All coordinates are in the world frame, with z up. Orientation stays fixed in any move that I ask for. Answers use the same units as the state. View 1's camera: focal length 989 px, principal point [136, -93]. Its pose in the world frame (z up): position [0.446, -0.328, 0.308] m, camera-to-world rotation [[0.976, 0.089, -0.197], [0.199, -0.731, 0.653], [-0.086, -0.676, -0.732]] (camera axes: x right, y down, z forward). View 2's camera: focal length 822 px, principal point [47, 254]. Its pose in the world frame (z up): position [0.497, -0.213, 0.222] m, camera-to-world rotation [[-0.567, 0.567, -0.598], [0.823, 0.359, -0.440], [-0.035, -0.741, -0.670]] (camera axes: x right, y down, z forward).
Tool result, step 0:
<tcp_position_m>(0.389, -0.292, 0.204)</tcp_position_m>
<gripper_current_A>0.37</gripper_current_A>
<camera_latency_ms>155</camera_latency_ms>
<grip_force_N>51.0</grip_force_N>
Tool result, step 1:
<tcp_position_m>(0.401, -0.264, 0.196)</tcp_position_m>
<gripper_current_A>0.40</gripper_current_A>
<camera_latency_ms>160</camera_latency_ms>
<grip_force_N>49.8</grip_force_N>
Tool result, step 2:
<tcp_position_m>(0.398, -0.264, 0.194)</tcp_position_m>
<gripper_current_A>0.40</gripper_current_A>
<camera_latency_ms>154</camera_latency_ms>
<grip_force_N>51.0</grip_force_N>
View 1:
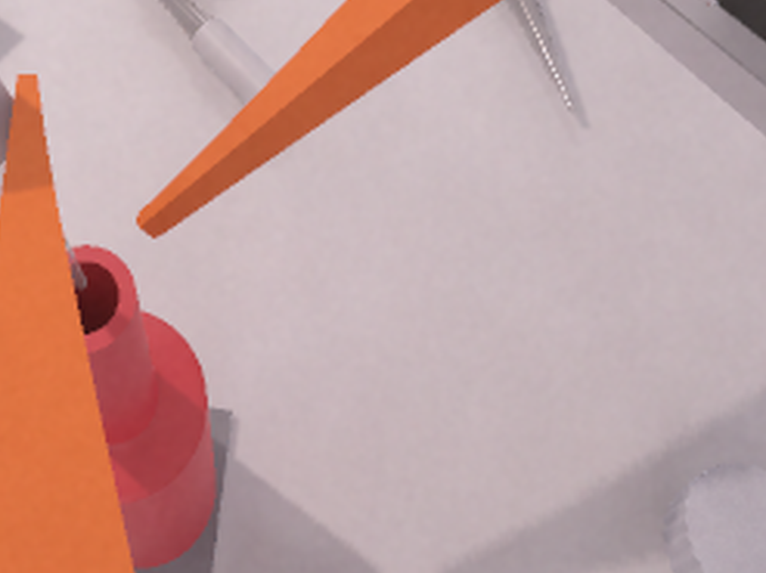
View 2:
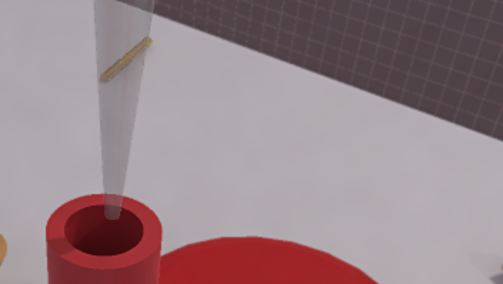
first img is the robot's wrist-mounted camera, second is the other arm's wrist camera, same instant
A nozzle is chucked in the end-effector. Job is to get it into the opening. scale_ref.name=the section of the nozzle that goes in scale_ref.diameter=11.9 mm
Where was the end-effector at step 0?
(0.389, -0.292, 0.204)

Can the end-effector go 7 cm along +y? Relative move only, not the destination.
(0.000, 0.070, 0.000)

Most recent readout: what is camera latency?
154 ms

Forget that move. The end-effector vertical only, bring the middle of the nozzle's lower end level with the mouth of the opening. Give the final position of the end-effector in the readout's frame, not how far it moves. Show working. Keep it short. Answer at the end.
Now at (0.398, -0.264, 0.194)
Move by (0.000, 0.000, -0.003)
x: 0.398 + 0.000 = 0.398
y: -0.264 + 0.000 = -0.264
z: 0.194 - 0.003 = 0.191
=> (0.398, -0.264, 0.191)
